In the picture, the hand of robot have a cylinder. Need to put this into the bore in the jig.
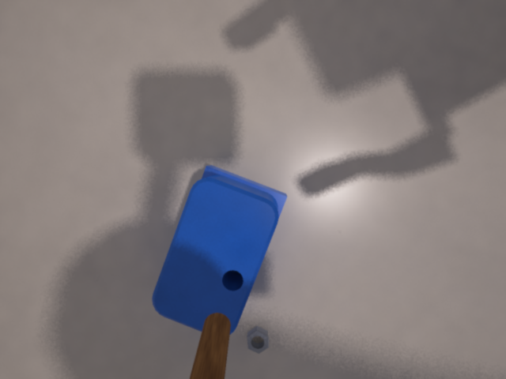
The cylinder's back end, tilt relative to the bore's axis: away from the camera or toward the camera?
Away
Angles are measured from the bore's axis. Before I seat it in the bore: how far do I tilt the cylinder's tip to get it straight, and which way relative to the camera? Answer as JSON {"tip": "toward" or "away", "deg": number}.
{"tip": "away", "deg": 2}
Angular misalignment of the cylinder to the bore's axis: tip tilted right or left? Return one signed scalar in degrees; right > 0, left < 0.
-4
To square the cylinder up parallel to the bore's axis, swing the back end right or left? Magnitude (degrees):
Left, 4°
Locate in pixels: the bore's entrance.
[232, 280]
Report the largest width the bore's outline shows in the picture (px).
21 px
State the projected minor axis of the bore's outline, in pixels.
20 px
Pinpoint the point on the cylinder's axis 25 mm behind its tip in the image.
[208, 370]
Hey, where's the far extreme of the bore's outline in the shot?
[229, 290]
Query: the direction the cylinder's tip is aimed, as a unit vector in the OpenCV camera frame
[0.00, -0.15, 0.99]
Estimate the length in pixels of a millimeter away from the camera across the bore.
2.0
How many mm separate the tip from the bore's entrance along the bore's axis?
45.0 mm
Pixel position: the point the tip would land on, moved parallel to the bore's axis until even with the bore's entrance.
[232, 281]
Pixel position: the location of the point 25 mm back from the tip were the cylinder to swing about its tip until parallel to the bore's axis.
[203, 365]
